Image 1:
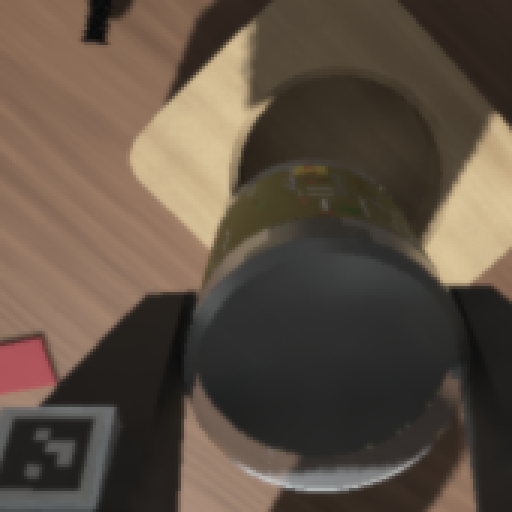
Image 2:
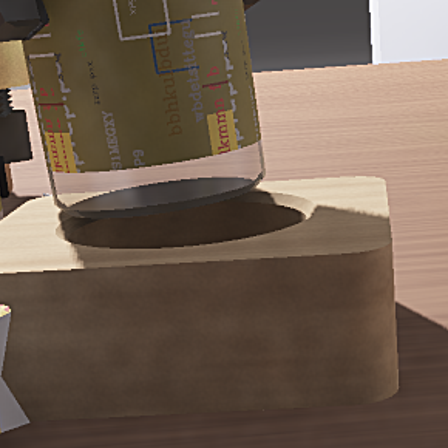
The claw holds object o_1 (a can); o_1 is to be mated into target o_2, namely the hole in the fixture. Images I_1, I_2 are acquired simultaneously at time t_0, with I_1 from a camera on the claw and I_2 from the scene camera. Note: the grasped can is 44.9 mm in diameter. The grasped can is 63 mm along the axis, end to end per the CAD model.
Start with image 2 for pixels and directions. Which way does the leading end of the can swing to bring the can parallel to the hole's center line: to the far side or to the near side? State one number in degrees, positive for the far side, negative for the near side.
1
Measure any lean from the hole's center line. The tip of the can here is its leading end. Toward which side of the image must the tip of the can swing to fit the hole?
Left
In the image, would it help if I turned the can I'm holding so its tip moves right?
No
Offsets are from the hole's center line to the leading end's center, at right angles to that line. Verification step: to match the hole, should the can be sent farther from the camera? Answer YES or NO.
NO
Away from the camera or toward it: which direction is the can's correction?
Toward the camera.
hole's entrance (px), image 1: (341, 179)
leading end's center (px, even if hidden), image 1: (311, 251)
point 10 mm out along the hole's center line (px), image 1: (343, 186)
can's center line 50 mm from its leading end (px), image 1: (324, 343)
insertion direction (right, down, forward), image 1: [0.00, -0.37, 0.93]
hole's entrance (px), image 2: (187, 216)
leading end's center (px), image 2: (162, 196)
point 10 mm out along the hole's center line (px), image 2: (181, 166)
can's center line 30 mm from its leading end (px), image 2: (138, 50)
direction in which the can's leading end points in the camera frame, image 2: [0.12, 0.94, 0.33]
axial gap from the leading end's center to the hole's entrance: 1 mm
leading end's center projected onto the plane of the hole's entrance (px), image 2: (163, 202)
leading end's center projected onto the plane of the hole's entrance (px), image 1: (311, 250)
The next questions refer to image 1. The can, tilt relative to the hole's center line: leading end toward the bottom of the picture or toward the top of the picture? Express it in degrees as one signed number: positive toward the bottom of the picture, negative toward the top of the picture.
-3
